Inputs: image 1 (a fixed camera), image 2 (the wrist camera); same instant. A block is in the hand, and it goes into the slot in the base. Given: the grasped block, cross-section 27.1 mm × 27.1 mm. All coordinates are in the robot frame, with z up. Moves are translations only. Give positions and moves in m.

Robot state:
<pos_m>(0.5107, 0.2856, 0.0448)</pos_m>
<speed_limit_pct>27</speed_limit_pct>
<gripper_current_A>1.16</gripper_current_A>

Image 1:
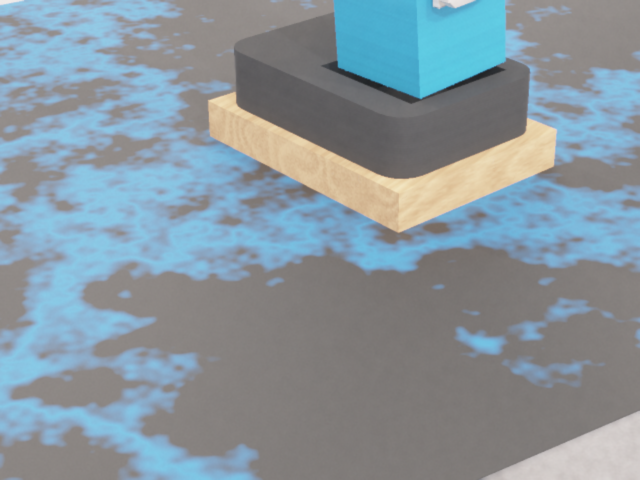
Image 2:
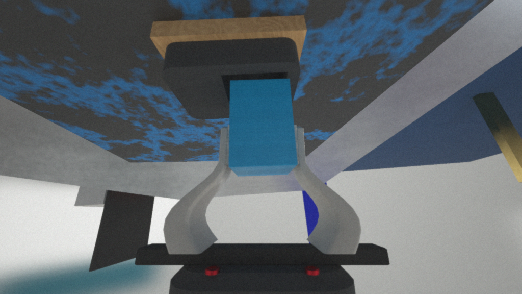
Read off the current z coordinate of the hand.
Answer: 0.0448

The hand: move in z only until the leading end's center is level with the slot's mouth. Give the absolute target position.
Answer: (0.5107, 0.2856, 0.0436)

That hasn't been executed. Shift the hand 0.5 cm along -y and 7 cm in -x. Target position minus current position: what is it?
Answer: (-0.0700, -0.0050, 0.0000)
